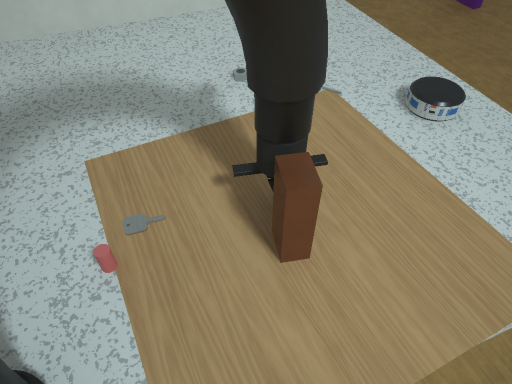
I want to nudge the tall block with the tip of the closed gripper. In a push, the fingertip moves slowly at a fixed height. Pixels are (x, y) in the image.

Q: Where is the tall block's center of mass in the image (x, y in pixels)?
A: (293, 210)

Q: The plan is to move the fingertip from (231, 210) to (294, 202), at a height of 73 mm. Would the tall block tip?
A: Yes
